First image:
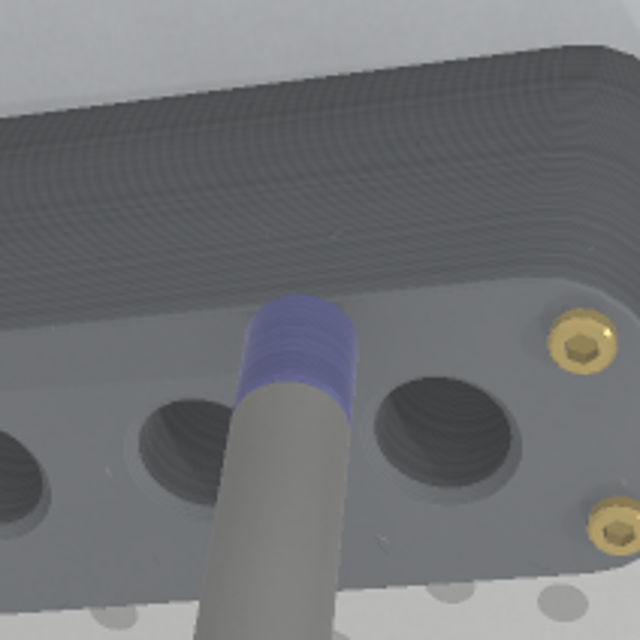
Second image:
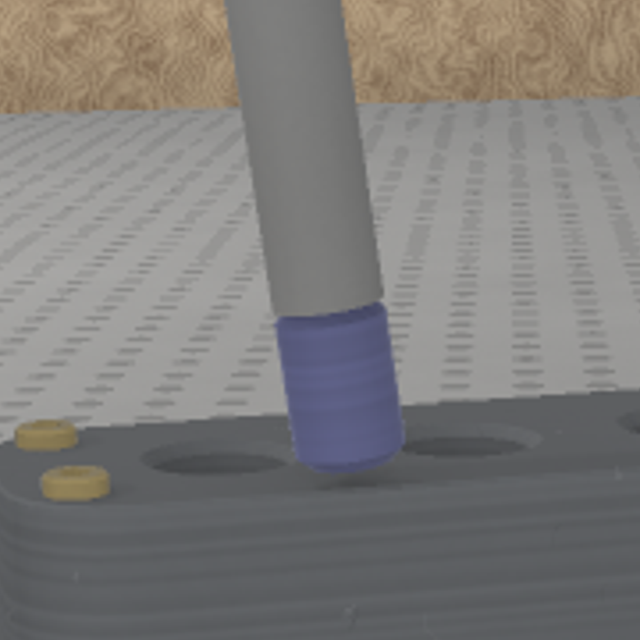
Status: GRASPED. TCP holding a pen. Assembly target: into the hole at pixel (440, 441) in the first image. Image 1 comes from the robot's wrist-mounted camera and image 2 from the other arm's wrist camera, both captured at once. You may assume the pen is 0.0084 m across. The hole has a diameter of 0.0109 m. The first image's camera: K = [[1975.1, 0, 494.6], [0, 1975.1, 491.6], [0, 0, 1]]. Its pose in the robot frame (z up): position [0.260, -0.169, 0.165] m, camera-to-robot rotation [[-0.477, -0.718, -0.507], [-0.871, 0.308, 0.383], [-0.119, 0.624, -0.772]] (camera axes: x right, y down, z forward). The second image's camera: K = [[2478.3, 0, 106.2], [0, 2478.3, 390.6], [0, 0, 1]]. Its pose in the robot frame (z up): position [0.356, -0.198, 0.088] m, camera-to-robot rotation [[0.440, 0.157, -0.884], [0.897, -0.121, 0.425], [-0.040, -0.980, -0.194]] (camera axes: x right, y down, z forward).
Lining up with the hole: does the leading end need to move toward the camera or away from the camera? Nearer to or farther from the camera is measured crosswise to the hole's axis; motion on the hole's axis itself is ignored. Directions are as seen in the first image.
Away

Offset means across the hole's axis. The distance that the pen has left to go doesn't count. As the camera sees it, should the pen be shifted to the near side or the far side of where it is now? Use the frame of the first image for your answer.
the far side

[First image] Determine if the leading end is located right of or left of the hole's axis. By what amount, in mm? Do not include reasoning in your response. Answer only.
Left, 12.3 mm

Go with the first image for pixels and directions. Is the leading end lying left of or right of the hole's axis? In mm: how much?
Left, 12.3 mm

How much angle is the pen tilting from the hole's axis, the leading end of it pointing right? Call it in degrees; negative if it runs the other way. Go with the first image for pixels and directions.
-7

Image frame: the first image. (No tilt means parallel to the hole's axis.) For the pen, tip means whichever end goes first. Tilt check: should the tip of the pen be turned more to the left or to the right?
right

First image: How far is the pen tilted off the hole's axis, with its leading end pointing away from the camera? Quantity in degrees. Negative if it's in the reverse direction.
3
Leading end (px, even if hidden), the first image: x=302, y=335
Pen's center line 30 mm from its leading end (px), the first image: x=268, y=597
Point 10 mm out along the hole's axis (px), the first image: x=421, y=522
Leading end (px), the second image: x=352, y=461
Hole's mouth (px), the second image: x=220, y=456
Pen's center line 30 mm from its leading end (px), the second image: x=292, y=64
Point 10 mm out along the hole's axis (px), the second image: x=216, y=332
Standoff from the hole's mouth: 1.7 mm
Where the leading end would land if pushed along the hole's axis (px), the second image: x=352, y=483
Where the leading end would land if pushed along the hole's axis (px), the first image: x=307, y=322
